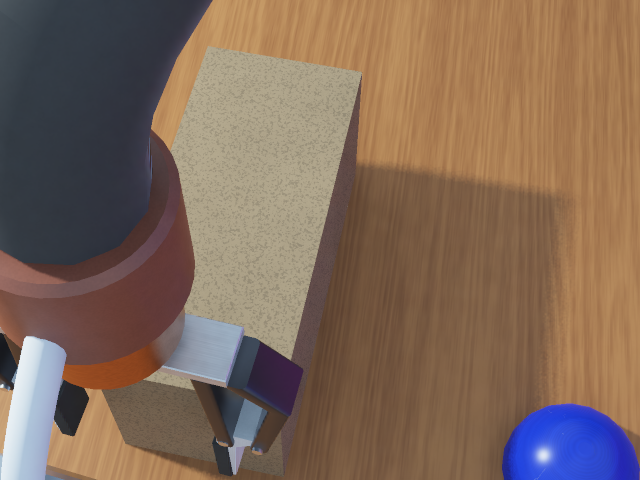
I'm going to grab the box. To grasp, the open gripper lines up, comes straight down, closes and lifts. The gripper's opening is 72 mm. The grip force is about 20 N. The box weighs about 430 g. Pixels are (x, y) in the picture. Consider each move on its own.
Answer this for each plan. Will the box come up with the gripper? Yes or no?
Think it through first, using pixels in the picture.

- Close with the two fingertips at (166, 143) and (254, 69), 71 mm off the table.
Way in: clear.
The fingers overlap it by 27 mm from their tips.
They meet a corner or a slope.
That's too steep for friction to hold.
Answer: No

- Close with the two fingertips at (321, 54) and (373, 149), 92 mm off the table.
Way in: clear.
The fingers overlap it by 7 mm from their tips.
They meet a corner or a slope.
That's too steep for friction to hold.
Answer: No
